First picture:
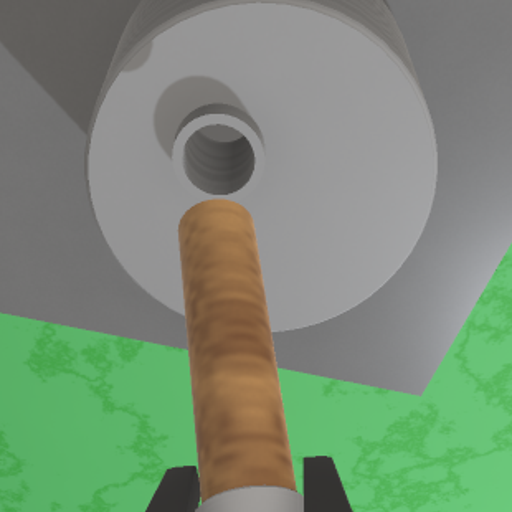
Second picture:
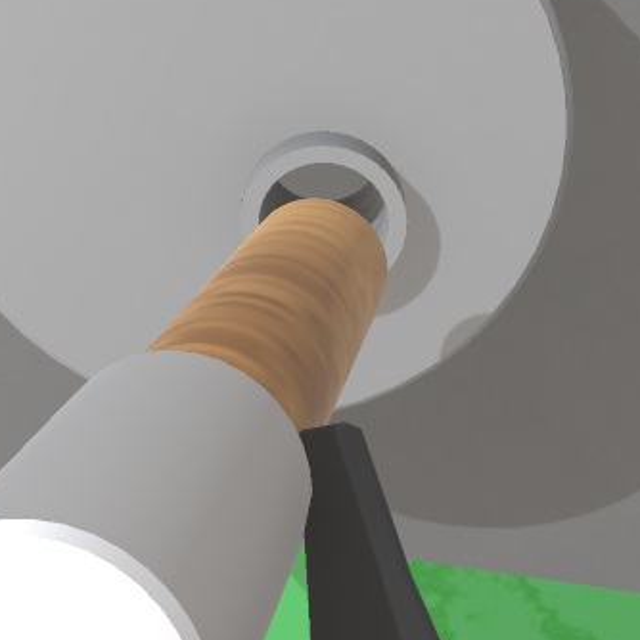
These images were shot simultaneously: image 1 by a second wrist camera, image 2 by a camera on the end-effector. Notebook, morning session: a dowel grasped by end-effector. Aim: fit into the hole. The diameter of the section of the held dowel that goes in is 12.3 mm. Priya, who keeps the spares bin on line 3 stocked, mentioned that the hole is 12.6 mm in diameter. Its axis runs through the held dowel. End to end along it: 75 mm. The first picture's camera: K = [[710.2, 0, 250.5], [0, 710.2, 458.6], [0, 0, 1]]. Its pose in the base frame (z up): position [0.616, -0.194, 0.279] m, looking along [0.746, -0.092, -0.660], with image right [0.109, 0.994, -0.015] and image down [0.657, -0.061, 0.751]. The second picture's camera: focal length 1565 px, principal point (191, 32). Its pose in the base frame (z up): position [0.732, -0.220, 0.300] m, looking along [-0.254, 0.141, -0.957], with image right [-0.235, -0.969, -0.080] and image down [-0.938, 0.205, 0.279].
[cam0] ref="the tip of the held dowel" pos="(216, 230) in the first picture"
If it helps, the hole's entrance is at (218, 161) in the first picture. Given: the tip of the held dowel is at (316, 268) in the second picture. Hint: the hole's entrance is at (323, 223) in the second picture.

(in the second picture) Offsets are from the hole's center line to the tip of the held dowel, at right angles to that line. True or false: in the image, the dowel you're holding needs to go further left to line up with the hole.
False
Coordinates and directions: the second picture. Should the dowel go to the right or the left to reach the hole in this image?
The right
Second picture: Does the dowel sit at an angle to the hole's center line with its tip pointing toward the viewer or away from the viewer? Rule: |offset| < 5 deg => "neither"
Away
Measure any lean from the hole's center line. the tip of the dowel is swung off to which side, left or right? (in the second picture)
right
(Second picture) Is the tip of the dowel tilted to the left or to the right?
The tip is tilted to the right.
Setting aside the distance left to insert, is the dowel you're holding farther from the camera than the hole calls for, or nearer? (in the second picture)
Nearer
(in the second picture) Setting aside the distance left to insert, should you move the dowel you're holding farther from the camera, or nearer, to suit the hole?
Farther
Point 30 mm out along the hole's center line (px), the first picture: (209, 259)
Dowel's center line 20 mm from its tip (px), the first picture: (228, 326)
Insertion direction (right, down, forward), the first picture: [0.01, -0.75, 0.66]
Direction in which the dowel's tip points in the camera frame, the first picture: [-0.11, -0.87, 0.49]
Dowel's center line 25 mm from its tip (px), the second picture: (263, 351)
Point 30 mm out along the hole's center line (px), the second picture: (323, 374)
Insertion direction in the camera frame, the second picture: [0.08, -0.28, 0.96]
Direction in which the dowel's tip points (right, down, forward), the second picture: [0.23, -0.09, 0.97]
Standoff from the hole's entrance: 0.017 m
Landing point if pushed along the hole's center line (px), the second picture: (317, 194)
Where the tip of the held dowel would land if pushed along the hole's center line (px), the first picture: (220, 178)
